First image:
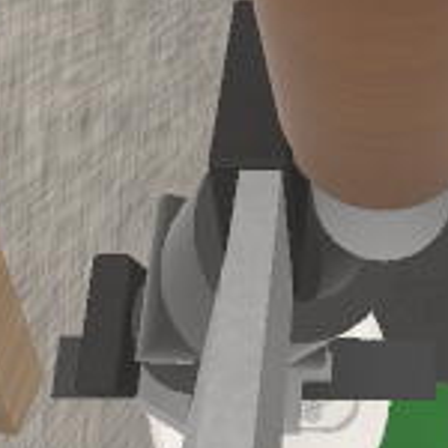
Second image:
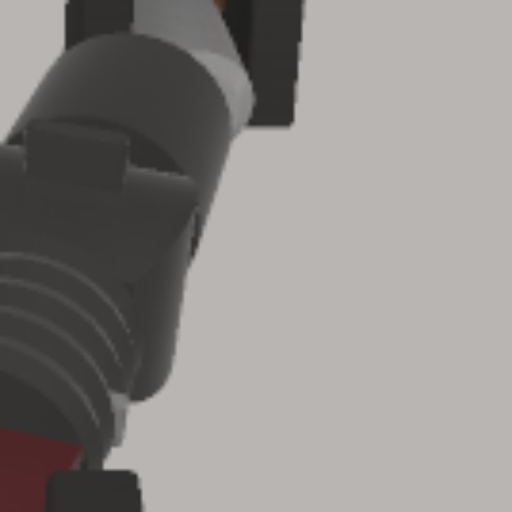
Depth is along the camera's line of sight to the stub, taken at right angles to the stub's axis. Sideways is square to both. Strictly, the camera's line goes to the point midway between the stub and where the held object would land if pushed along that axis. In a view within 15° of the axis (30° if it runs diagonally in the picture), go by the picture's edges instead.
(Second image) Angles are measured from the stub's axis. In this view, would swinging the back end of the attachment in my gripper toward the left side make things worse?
Yes
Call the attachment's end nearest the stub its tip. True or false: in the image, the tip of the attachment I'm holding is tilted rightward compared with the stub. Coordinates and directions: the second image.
True
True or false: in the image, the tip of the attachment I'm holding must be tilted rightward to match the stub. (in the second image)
False
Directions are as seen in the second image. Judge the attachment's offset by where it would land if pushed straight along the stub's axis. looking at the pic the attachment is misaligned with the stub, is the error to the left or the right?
to the left
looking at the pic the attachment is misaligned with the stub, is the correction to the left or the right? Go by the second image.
to the right
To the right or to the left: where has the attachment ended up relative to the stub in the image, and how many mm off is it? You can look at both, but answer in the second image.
To the left, 8.1 mm
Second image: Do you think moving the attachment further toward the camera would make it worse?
Yes
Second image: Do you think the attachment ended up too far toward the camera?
Yes
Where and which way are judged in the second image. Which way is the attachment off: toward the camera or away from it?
Toward the camera, 4.9 mm.
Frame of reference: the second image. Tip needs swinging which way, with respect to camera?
Toward the camera.
